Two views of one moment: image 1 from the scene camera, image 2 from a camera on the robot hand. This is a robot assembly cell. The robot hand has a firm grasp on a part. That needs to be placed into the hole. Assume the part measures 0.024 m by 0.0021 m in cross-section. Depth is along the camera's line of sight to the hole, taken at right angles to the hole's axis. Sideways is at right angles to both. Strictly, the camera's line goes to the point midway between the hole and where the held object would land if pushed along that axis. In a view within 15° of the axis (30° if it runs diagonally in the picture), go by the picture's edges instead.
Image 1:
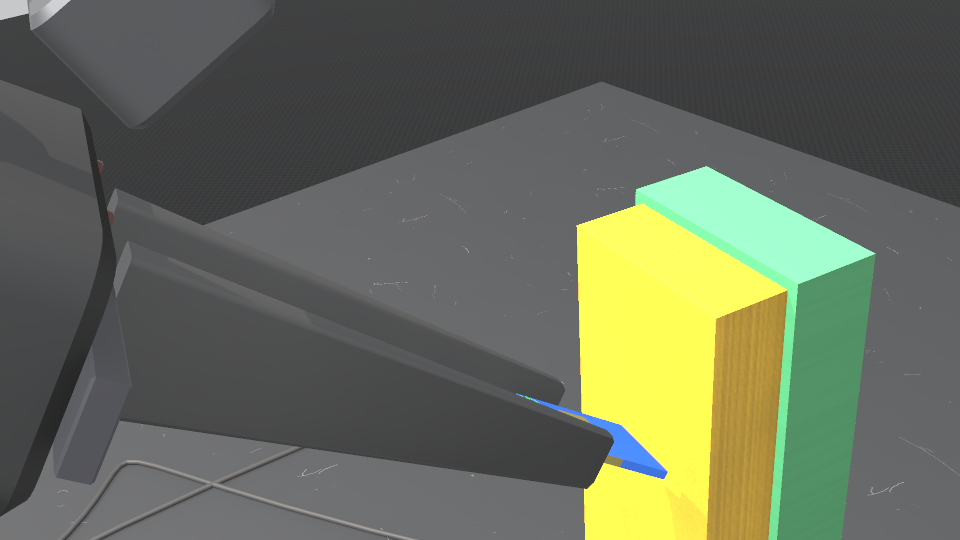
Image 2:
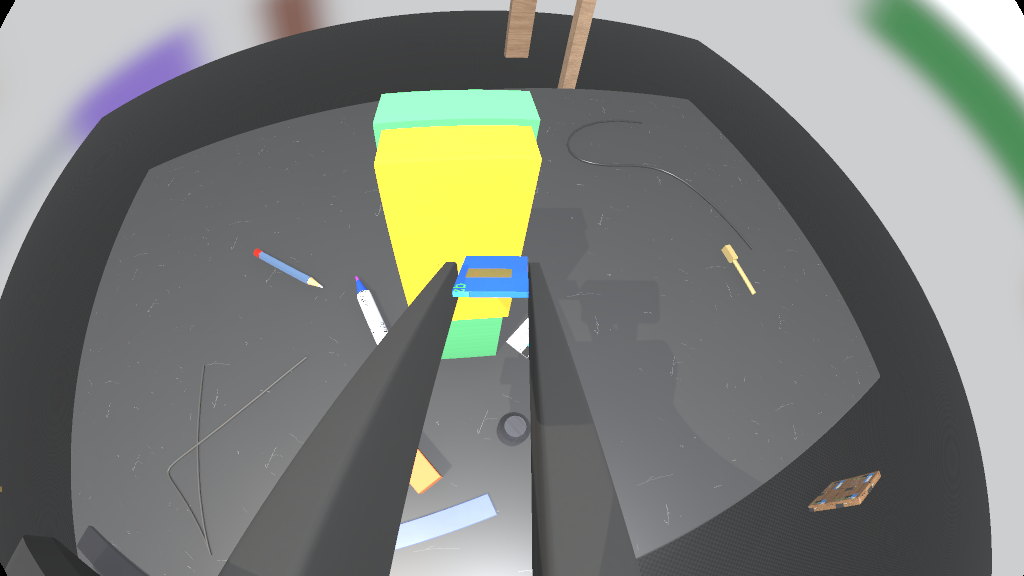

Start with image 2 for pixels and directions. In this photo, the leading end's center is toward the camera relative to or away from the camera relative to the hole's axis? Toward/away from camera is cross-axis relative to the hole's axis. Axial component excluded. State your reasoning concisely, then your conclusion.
Image 2: leading end at [496, 258], hole at [467, 263]
Image 1: leading end at [642, 451], hole at [648, 465]
Let g be the gap along the axis, d the offset away from image 2's camera, and s the offset to the right in image 2
s ≈ 12.2 mm
In image 2 it looks -0.9 mm out along the axis: 0.81 g + 0.58 d - 0.03 s = -0.9
In image 1 it looks -3.5 mm across the axis (down is positive): 0.76 d + 0.64 s = -3.5
Solving: g = 10.0 mm, d = -14.9 mm
Final answer: Toward

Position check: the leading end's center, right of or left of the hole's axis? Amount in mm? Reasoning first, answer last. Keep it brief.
Leading end at [496, 258], hole at [467, 263]
Gap along the axis ≈ 10.0 mm
Pushed straight in, it lands at [493, 238]
Its miss has a component of 28.8 px right
Scale that way ≈ 2.36 px/mm
Offset = 28.8 / 2.36 = 12.2 mm
Final answer: Right, 12.2 mm

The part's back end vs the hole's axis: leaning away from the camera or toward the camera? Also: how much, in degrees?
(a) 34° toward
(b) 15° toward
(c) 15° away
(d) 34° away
a

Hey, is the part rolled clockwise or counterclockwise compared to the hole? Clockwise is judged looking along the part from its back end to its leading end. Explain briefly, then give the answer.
Across its leading end, its midline runs from [466, 258] to [527, 258]
Matched to the hole, that would run from [466, 256] to [527, 260]
So it's rolled about 4° counterclockwise
Final answer: Counterclockwise

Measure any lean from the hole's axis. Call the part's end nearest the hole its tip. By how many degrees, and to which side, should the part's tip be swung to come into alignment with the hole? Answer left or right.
8 degrees, left

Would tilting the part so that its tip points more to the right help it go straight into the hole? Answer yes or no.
no
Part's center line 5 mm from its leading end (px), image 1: [626, 446]
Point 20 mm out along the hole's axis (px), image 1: [584, 493]
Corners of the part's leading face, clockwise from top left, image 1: [622, 425], [668, 472], [664, 479], [618, 432]
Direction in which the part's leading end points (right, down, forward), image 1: [0.85, 0.30, 0.44]
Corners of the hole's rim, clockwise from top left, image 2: [437, 261], [497, 258], [496, 264], [438, 267]
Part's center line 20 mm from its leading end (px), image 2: [492, 279]
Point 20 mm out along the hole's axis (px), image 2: [470, 302]
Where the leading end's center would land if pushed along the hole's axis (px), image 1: [675, 436]

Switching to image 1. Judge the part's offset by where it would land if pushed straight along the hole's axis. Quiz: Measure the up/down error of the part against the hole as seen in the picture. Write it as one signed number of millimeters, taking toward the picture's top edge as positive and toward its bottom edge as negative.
+3.7 mm

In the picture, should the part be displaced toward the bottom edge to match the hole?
Yes
